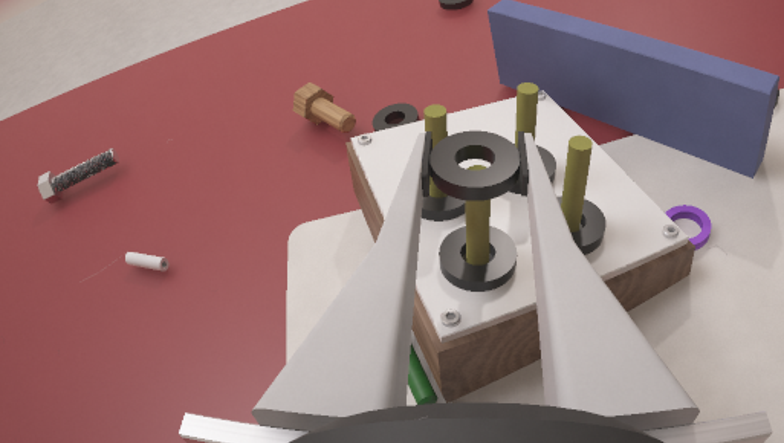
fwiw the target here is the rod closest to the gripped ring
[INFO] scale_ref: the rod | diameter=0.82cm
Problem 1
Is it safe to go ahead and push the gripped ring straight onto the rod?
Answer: Yes. It's lined up and straight, so push it straight on.
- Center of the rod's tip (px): (477, 173)
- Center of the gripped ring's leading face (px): (475, 171)
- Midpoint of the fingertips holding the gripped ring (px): (475, 141)
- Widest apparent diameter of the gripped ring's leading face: 88 px
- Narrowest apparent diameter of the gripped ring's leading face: 57 px
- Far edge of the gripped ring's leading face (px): (475, 144)
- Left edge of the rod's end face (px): (464, 173)
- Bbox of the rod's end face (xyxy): [464, 164, 490, 181]
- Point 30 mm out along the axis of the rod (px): (477, 91)
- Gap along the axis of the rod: 0 mm
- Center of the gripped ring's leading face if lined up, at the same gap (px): (477, 172)
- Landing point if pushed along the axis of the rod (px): (475, 172)
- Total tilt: 0.2°
